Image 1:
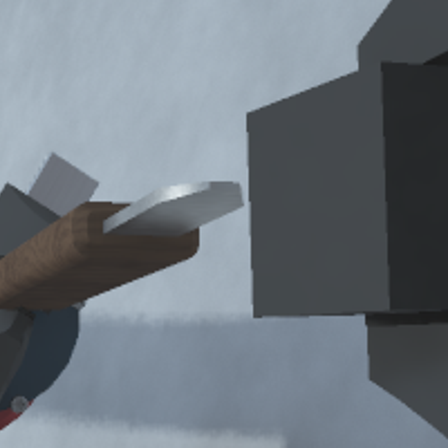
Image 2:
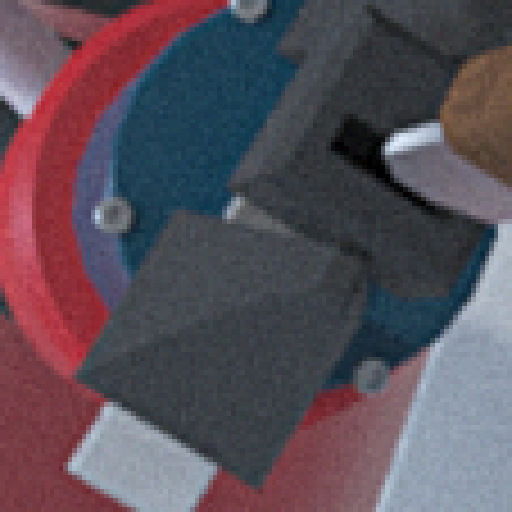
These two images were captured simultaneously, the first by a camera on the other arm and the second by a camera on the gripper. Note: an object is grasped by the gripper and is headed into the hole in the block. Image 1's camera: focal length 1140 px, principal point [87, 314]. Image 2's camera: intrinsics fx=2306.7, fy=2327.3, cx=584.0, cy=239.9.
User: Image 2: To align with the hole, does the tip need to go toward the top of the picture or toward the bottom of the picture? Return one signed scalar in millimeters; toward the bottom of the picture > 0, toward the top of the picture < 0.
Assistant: -3.1
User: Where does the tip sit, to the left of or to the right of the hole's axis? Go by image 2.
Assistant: Left
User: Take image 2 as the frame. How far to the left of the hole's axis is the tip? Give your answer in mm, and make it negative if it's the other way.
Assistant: 3.3
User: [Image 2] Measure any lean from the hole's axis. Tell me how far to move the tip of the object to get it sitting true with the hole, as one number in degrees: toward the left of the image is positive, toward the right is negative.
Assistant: -7°
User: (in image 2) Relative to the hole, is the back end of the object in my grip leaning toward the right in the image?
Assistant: Yes
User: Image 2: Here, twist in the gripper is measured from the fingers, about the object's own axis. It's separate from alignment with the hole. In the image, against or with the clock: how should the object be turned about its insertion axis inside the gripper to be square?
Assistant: against the clock
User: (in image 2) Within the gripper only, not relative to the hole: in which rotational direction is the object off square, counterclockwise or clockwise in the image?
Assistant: Clockwise
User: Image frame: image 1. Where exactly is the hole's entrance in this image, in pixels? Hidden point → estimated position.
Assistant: [335, 195]
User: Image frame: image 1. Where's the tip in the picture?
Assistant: [224, 185]
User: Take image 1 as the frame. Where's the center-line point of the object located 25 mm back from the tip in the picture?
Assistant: [160, 219]
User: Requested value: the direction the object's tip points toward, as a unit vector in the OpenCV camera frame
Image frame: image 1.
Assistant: [0.28, -0.10, -0.95]
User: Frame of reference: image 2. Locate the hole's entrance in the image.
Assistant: [398, 169]
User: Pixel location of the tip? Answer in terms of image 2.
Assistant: [416, 185]
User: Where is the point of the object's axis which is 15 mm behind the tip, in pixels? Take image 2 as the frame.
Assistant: [471, 174]
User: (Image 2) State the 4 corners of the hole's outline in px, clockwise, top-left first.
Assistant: [349, 111], [468, 189], [446, 226], [326, 148]
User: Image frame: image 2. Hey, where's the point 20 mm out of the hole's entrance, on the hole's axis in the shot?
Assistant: [440, 156]
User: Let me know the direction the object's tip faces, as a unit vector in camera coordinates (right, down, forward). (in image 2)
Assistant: [-0.40, 0.04, 0.92]
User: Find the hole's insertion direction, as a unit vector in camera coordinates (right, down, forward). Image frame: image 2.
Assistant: [-0.29, 0.03, 0.96]
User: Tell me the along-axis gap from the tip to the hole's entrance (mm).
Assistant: 23.8
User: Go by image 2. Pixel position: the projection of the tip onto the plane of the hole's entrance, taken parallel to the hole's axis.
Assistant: [368, 198]
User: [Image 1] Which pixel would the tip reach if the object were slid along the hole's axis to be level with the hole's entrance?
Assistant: [325, 157]
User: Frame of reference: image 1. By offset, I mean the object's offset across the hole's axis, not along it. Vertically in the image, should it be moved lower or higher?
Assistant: Lower
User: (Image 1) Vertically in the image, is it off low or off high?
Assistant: High
